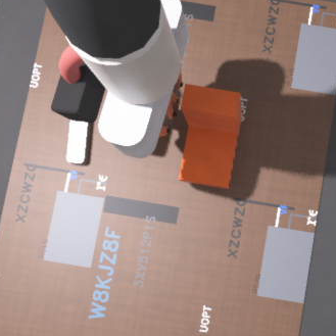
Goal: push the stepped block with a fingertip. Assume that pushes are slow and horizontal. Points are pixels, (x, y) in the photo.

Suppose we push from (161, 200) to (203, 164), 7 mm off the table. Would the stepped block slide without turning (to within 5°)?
No
